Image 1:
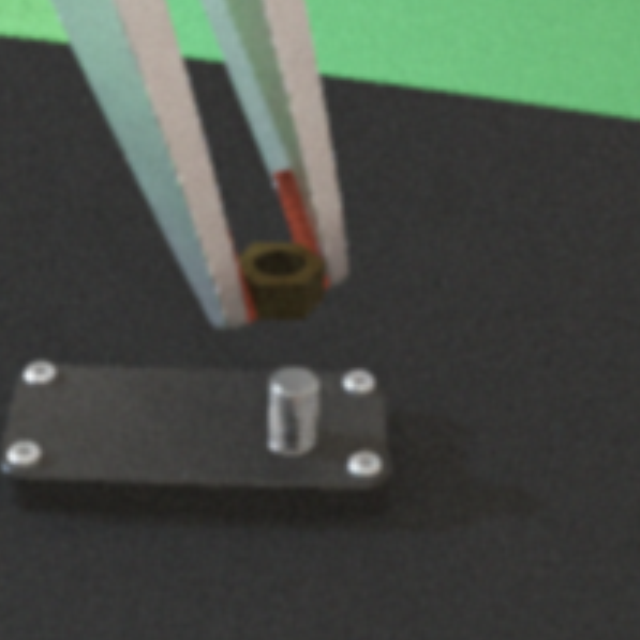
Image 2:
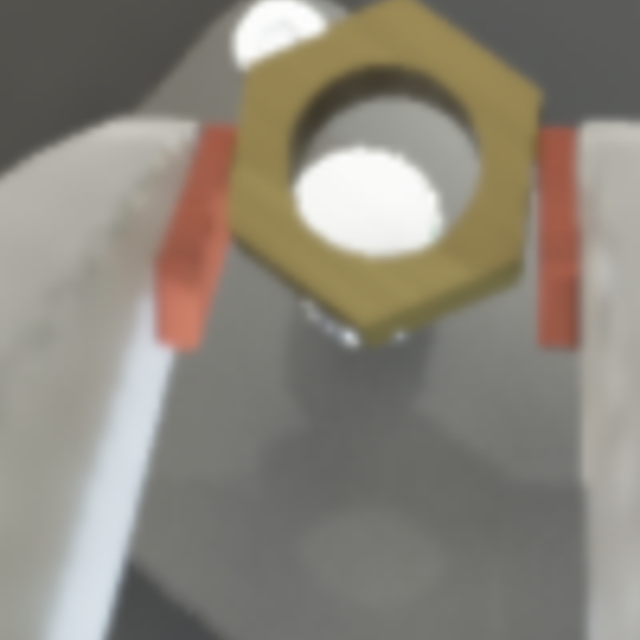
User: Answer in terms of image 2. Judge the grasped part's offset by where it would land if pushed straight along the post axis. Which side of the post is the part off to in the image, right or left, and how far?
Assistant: Right, 2.8 mm
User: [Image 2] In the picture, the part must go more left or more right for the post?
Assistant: More left
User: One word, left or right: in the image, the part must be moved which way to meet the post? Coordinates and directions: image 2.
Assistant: left
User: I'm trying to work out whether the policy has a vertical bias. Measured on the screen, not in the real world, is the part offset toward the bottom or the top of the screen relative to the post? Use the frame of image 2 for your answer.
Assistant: Bottom
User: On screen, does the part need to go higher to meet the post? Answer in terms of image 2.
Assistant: Yes
